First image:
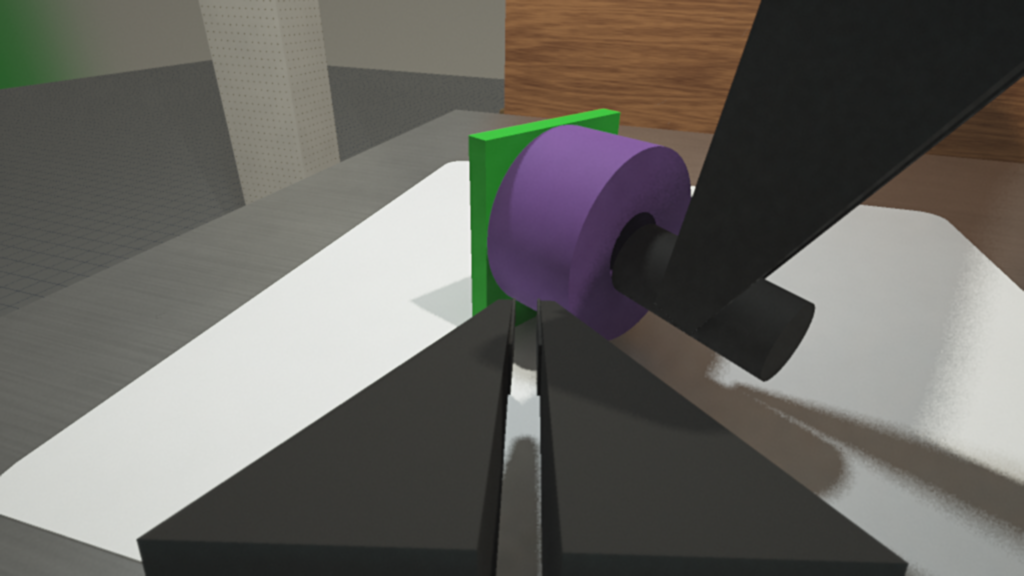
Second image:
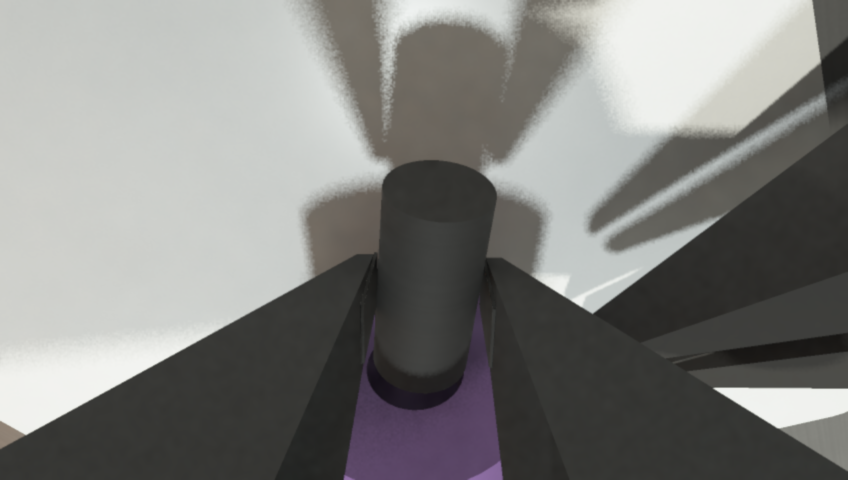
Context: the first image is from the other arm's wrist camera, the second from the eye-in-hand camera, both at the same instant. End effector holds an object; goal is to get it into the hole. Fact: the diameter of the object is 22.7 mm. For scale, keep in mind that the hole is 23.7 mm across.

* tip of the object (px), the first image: (637, 258)
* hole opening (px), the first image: (634, 249)
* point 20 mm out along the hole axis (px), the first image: (693, 272)
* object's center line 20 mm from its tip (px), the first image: (693, 290)
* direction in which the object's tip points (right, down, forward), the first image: [-0.65, -0.46, 0.61]
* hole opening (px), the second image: (415, 367)
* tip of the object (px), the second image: (420, 355)
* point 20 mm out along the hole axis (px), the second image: (415, 313)
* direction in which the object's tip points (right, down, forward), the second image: [-0.08, 0.80, 0.60]
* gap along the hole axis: 0.24 cm
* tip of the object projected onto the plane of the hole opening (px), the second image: (420, 361)
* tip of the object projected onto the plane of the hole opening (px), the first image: (631, 256)
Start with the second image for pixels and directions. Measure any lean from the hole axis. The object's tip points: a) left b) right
a
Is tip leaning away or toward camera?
toward
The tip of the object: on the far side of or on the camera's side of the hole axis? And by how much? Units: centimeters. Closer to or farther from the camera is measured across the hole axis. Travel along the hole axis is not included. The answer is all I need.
far side, 0.17 cm
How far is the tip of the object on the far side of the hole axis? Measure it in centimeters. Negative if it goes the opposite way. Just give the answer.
0.17
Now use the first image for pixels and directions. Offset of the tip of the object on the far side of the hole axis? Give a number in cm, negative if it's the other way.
-0.01
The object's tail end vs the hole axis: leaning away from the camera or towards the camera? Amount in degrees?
towards, 1 degree
